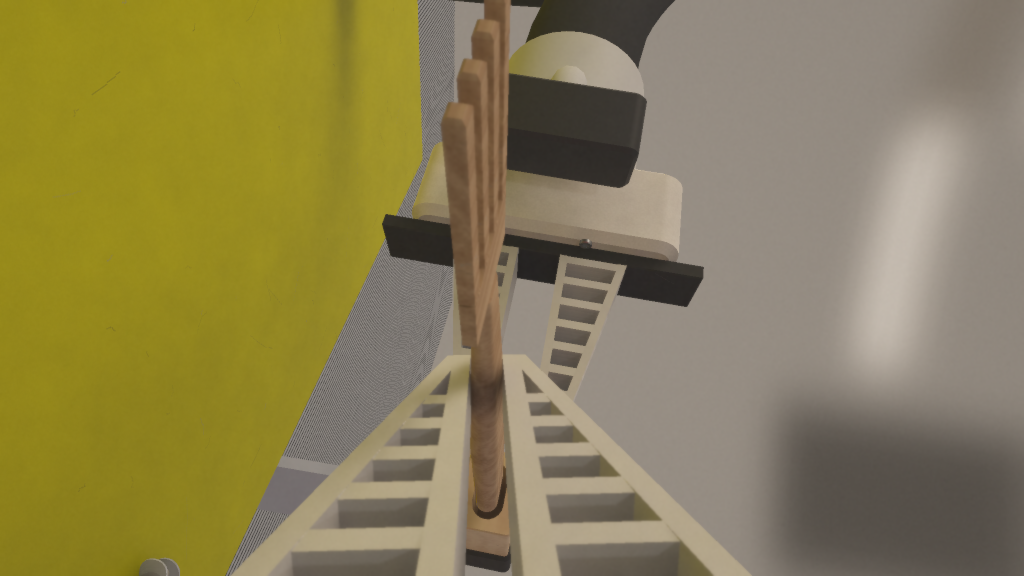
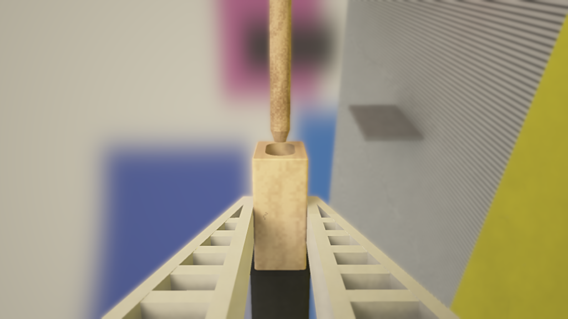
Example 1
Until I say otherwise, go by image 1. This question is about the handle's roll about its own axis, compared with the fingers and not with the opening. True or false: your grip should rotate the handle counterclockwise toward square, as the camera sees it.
True
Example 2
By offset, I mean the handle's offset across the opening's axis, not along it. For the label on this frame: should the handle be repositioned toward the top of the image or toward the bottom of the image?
Top
